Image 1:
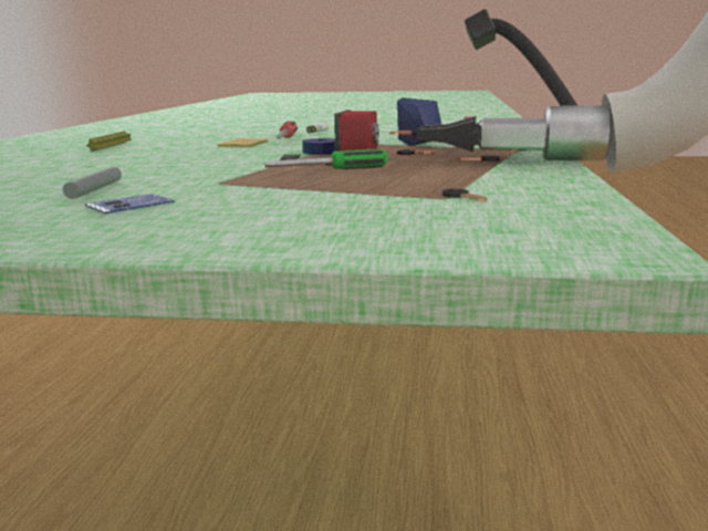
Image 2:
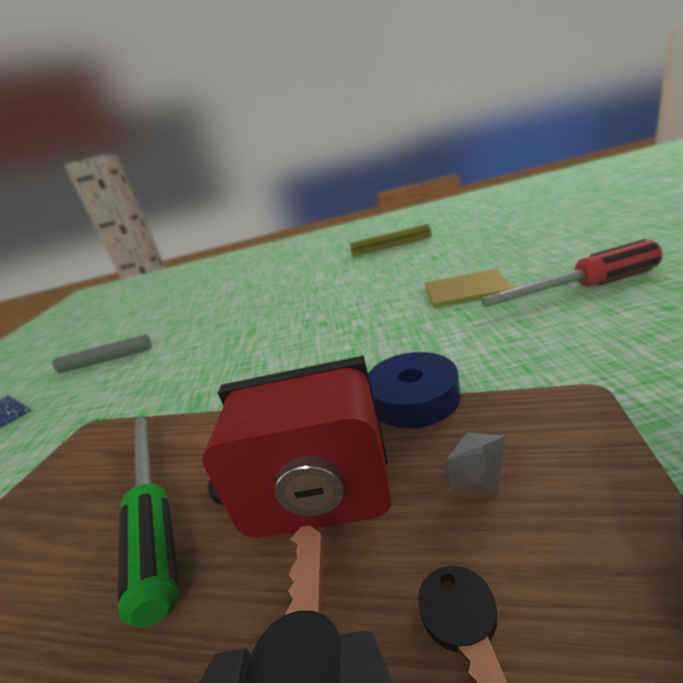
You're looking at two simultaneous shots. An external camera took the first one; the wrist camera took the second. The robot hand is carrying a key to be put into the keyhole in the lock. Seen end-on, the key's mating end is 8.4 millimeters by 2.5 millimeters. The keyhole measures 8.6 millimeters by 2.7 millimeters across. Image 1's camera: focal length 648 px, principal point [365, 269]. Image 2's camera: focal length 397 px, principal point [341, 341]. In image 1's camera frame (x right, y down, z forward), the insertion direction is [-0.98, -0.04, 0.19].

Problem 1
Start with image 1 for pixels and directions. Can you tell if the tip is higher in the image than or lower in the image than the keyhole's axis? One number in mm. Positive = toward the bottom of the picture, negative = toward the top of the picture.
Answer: -0.1
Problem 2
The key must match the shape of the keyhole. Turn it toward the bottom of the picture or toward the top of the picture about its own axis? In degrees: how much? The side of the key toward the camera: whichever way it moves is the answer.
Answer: 0°
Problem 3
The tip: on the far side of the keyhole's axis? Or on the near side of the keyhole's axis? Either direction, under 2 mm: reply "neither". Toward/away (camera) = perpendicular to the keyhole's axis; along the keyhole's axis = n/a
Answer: neither
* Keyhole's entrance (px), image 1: [377, 133]
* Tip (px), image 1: [389, 132]
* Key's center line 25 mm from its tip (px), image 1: [414, 133]
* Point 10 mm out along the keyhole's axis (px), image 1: [387, 133]
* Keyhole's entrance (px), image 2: [309, 493]
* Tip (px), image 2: [306, 529]
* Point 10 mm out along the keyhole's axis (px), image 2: [307, 521]
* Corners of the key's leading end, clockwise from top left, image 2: [301, 527], [310, 525], [312, 531], [303, 533]
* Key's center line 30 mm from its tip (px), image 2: [297, 660]
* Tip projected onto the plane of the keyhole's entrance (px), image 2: [309, 492]
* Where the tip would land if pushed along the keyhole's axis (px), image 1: [377, 132]
